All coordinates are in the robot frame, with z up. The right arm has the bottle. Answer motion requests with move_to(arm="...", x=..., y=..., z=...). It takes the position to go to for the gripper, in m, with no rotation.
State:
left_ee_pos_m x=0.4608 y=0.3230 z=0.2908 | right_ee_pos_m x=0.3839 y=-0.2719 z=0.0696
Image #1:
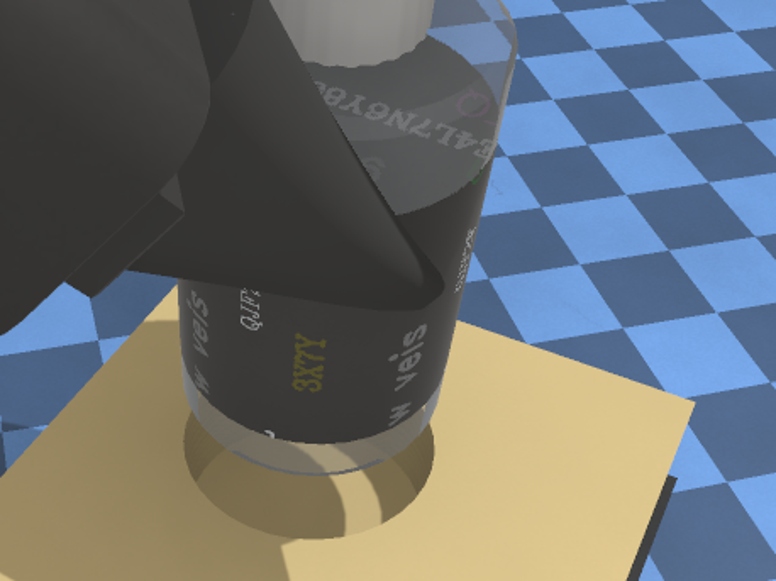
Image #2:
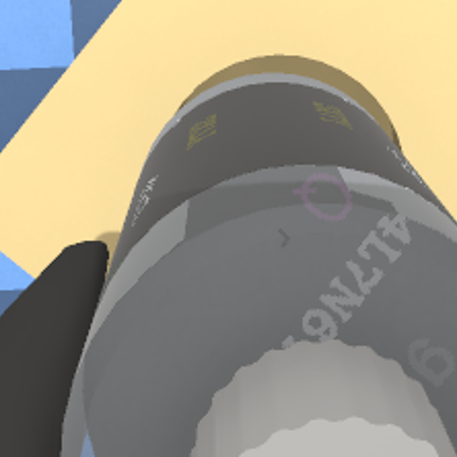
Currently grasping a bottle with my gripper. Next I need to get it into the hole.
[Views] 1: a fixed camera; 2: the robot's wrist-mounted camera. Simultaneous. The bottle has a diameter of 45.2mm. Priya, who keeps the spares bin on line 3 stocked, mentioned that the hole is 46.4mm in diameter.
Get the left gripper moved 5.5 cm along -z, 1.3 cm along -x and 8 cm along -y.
move_to(arm="left", x=0.4478, y=0.2430, z=0.2358)
